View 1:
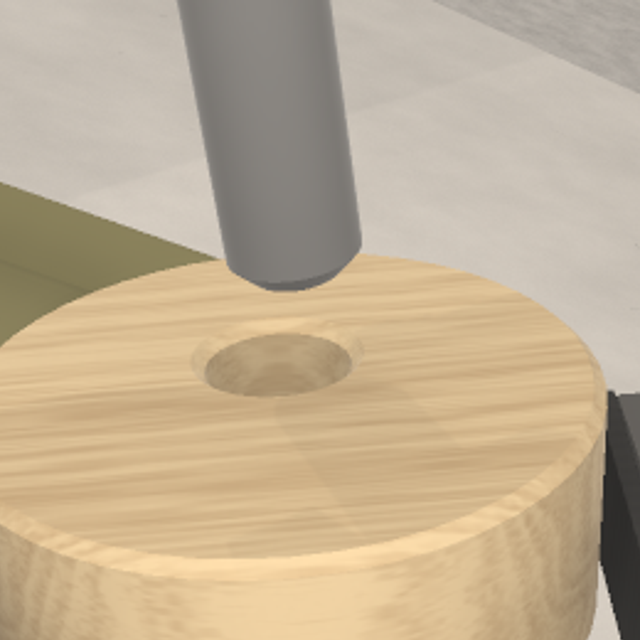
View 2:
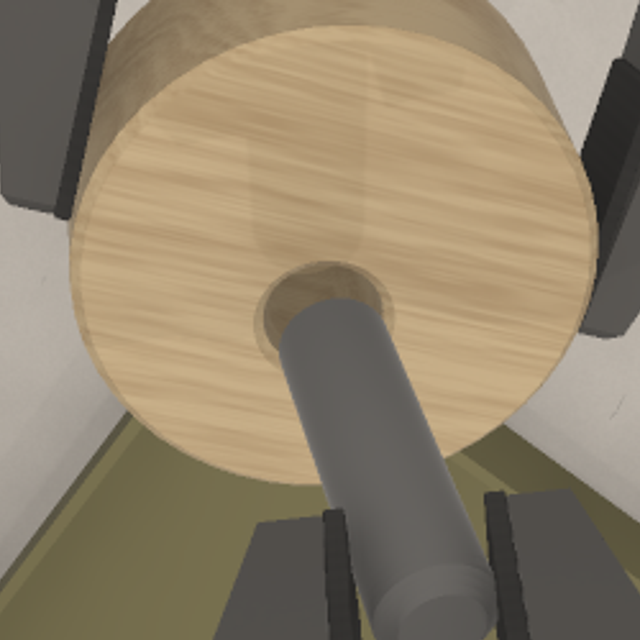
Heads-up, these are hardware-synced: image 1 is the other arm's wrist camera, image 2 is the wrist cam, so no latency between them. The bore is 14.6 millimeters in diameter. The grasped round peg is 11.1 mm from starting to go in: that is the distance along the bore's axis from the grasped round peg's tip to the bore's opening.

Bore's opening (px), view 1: (277, 355)
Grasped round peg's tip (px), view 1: (297, 269)
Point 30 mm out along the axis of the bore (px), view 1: (252, 48)
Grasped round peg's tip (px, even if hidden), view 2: (330, 336)
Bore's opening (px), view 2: (324, 322)
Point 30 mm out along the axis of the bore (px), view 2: (359, 479)
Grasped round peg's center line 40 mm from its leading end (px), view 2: (418, 565)
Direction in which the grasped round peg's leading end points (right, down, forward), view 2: [-0.27, -0.67, 0.69]
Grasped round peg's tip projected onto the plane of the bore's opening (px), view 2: (318, 282)
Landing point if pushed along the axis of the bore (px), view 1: (304, 377)
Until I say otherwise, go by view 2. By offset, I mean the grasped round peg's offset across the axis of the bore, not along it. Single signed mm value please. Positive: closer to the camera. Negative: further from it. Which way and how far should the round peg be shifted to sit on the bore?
-5.7
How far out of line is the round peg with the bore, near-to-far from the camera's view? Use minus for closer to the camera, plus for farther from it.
-5.7 mm
